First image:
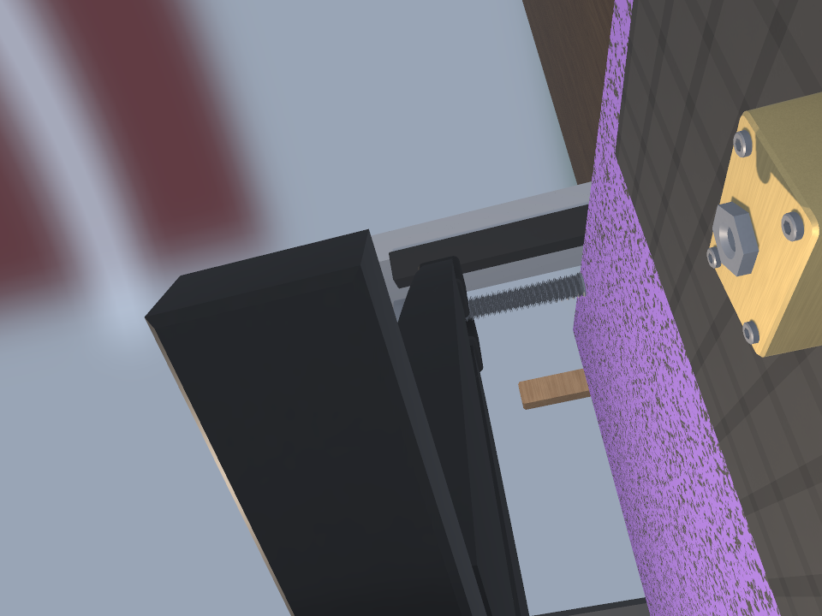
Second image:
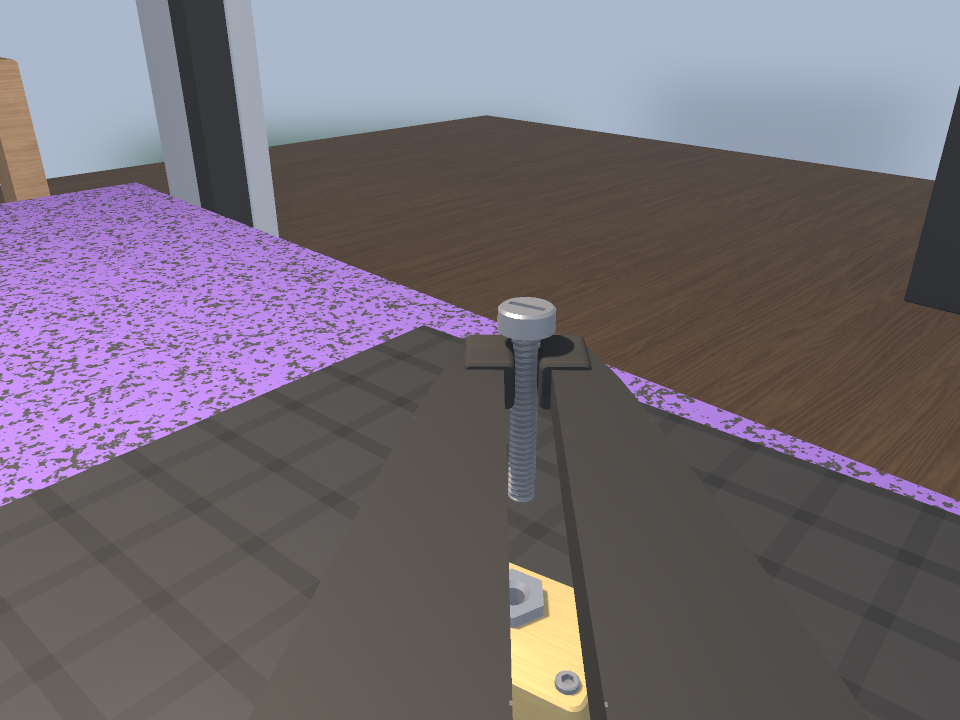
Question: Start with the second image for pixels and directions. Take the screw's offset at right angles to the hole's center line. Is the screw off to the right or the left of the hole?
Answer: It's off to the right.
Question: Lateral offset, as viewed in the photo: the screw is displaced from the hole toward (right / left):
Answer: Right
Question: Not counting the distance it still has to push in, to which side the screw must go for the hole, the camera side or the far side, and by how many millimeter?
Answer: To the far side, 8.0 mm.
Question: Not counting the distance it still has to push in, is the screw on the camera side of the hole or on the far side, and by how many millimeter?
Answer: On the camera side, 8.0 mm.
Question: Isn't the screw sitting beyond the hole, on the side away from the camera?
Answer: No
